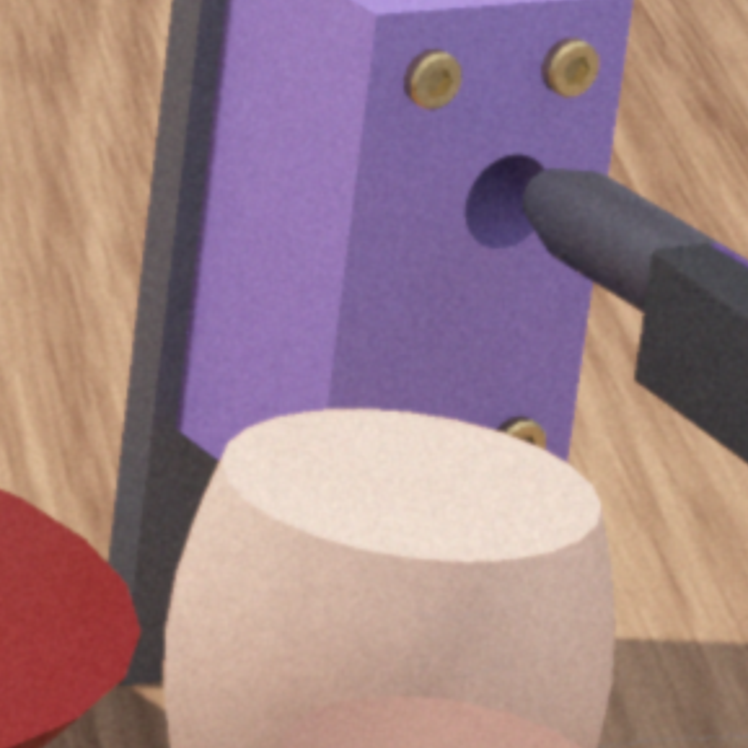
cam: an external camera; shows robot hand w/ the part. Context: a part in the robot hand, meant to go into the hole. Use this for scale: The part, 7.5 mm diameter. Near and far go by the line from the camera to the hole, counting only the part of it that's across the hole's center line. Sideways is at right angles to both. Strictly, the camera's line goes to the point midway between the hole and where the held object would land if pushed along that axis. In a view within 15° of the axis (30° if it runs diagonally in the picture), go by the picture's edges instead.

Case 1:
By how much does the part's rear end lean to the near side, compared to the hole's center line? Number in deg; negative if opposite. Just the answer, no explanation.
0
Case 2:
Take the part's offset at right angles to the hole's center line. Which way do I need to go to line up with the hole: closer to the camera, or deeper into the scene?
Deeper into the scene.
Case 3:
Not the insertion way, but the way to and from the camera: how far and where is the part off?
1.1 mm too close to the camera
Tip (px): (548, 197)
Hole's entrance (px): (507, 201)
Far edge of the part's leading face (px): (568, 209)
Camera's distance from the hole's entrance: 44.5 cm
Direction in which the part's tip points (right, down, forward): [-0.40, -0.32, 0.86]
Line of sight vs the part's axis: 41°
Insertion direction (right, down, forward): [-0.40, -0.32, 0.86]
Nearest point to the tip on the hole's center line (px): (544, 224)
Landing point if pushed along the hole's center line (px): (512, 174)
